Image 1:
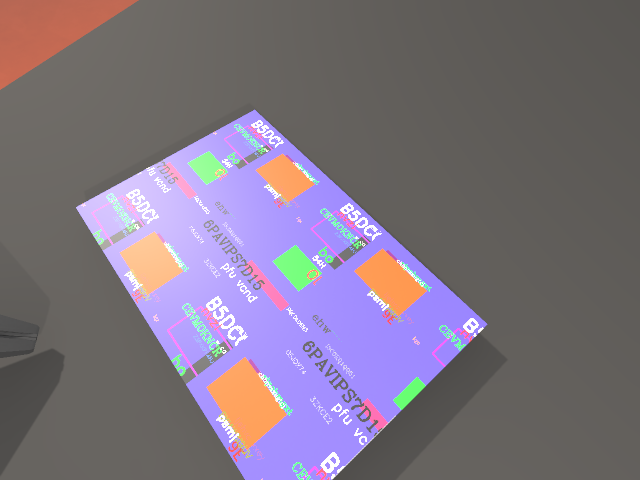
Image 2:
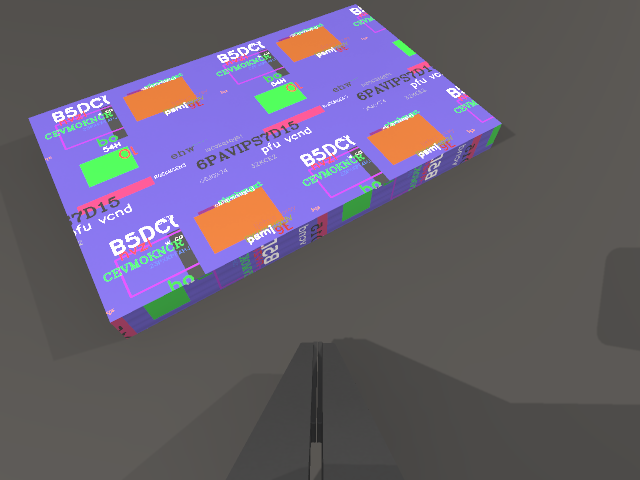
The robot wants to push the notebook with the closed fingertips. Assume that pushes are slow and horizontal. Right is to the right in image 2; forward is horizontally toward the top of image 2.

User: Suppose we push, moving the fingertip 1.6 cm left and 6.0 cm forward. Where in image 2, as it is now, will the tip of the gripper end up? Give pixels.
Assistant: (274, 184)

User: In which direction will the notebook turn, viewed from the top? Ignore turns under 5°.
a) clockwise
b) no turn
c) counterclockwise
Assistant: b
